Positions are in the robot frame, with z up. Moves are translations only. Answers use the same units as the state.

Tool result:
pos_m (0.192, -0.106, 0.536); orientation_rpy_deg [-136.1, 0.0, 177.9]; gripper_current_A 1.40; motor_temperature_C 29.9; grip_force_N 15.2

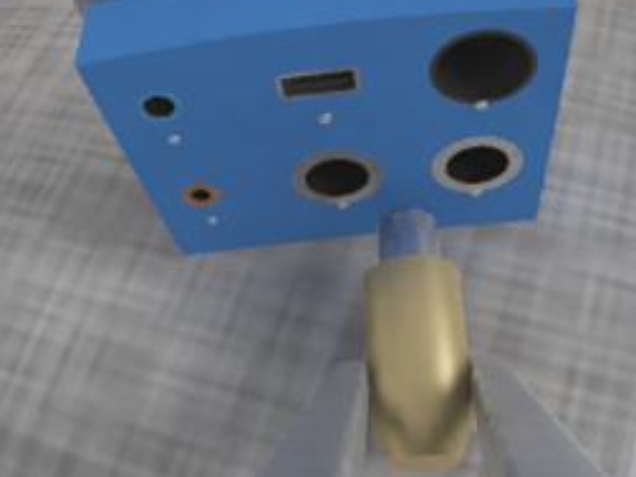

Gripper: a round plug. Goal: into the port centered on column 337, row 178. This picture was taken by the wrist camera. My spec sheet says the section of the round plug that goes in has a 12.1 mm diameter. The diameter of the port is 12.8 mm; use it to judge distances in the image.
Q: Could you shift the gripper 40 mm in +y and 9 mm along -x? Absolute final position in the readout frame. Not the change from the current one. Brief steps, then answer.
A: Now at (0.192, -0.106, 0.536)
Move by (-0.009, 0.040, 0.000)
x: 0.192 - 0.009 = 0.183
y: -0.106 + 0.040 = -0.066
z: 0.536 + 0.000 = 0.536
=> (0.183, -0.066, 0.536)
